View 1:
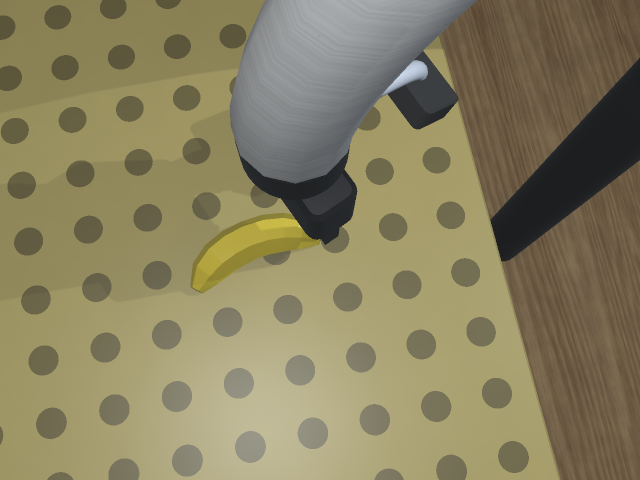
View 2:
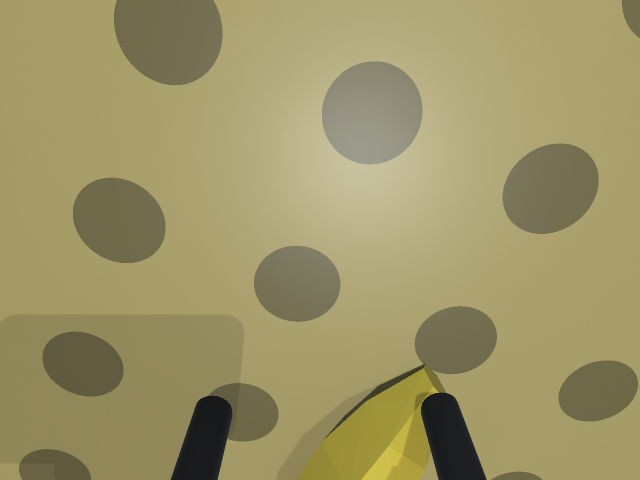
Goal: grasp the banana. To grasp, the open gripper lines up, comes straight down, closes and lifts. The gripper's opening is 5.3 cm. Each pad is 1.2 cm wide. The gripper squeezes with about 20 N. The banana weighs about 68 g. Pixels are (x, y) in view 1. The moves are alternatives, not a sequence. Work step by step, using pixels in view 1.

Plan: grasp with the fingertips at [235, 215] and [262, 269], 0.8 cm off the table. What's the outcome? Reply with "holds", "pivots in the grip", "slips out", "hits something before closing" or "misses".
Way in: clear.
The fingers overlap it by 2.2 cm from their tips.
Width at the pads: 3.4 cm
Once gripped, the pads press on it head-on.
Weight: about 68 g
Center of mass: [251, 244], 0.4 cm horizontally from the middle of where it's gripped
The pads can hold that.
Answer: holds

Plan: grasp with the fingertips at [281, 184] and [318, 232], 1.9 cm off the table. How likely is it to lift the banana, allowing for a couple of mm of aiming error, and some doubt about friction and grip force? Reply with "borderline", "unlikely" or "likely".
Way in: clear.
The fingers overlap it by 0.5 cm from their tips.
They meet a corner or a slope.
That's too steep for friction to hold.
Answer: unlikely

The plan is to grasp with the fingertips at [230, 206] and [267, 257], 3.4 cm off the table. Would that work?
Way in: clear.
Between the pads: nothing. They close 0.3 cm short of it.
Answer: No
